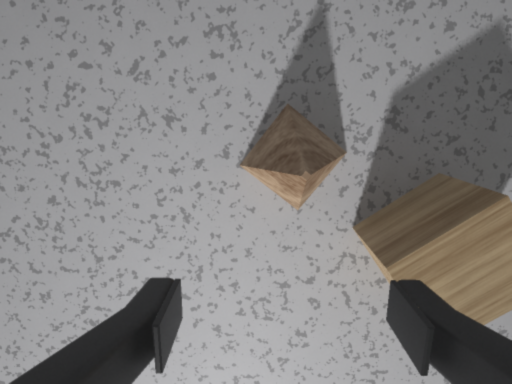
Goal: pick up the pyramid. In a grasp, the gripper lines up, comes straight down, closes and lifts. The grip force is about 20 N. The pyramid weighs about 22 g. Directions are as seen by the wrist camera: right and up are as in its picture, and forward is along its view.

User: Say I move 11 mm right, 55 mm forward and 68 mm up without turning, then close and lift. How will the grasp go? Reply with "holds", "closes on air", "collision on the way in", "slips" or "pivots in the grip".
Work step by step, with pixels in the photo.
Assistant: Open fingertips: (228, 130) and (366, 131)
Their height above the table: 20 mm
Way in: clear.
The fingers overlap it by 18 mm from their tips.
They meet a corner or a slope.
That's too steep for friction to hold.
Answer: slips

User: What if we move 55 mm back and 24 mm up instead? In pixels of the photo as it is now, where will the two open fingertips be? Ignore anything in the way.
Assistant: (112, 264) and (511, 267)
